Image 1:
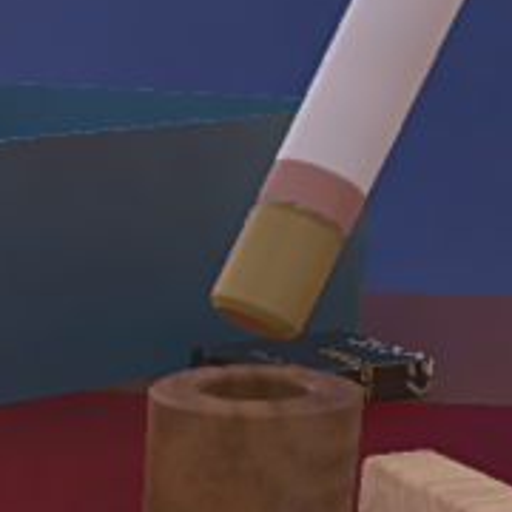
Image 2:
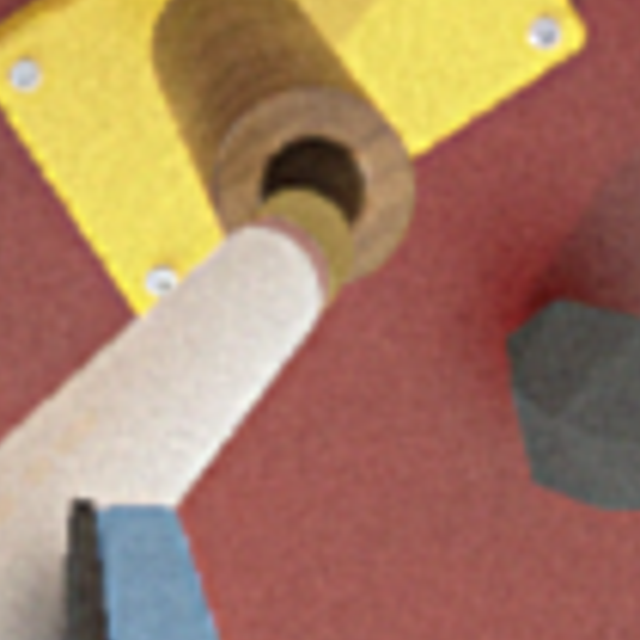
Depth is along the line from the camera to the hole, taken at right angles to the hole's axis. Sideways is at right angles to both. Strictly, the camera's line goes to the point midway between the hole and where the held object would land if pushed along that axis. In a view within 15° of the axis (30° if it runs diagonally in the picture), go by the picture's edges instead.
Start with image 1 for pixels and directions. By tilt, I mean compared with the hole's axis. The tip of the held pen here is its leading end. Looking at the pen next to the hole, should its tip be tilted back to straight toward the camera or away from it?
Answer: Its tip should be tilted back away from the camera.

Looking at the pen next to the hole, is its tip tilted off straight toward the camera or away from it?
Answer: Its tip is tilted off toward the camera.

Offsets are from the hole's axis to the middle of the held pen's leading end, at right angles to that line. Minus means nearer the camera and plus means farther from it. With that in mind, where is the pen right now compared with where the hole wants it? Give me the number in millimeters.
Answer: +4 mm

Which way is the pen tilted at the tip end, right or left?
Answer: Left

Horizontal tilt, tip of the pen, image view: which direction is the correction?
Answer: Right

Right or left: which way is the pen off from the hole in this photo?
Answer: It's off to the left.

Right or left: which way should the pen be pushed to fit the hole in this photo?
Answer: It should be pushed to the right.

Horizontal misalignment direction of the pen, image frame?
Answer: left
